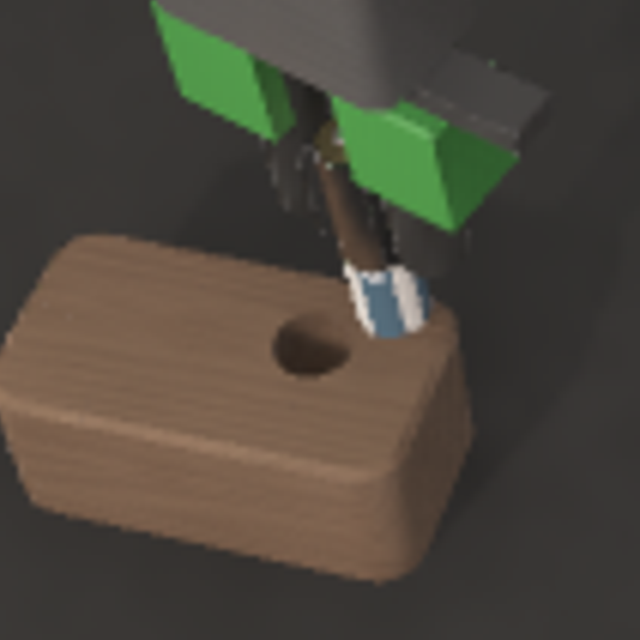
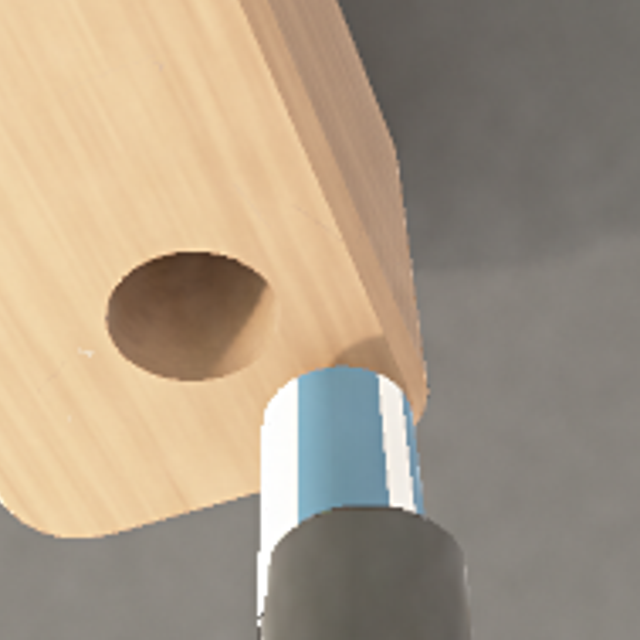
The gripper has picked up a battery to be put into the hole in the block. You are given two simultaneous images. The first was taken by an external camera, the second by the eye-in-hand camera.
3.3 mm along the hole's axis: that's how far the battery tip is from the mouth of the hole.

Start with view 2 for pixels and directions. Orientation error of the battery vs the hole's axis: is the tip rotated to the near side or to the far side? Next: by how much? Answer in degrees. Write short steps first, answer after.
If it were straight, the battery would be seen about 51° from end-on
It's seen about 47° from end-on
Its tail end leans 51 - 47 = 4° to the near side, so its tip points to the far side
Answer: far side, 4°

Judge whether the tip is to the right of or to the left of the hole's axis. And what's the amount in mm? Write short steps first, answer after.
Tip at (338, 422), hole at (193, 318)
Gap along the axis ≈ 3.3 mm
Pushed straight in, it lands at (336, 392)
Its miss has a component of 144.7 px right
Scale that way ≈ 10.46 px/mm
Offset = 144.7 / 10.46 = 13.8 mm
Answer: right, 13.8 mm

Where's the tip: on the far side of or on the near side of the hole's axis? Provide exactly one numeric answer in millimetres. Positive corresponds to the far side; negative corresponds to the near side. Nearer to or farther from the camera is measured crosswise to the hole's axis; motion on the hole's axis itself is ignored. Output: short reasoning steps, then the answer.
View 2: tip at (338, 422), hole at (193, 318)
View 1: tip at (395, 311), hole at (313, 344)
Let g be the gap along the axis, d the offset away from view 2's camera, and s the offset to the right in view 2
s ≈ 13.8 mm
In view 2 it looks 8.5 mm out along the axis: 0.73 g + 0.69 d - 0.05 s = 8.5
In view 1 it looks 2.7 mm out along the axis: 0.63 g - 0.61 d + 0.49 s = 2.7
Solving: g = 3.2 mm, d = 9.9 mm
Answer: 9.9
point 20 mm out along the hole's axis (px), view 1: (299, 280)
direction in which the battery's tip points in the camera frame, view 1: [0.08, 0.70, 0.71]
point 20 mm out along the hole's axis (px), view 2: (175, 520)
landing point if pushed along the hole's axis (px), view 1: (397, 321)

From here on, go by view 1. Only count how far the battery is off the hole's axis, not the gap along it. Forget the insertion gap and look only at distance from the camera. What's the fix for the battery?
Move it toward the camera.

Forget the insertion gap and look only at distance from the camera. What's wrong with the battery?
Too far from the camera.
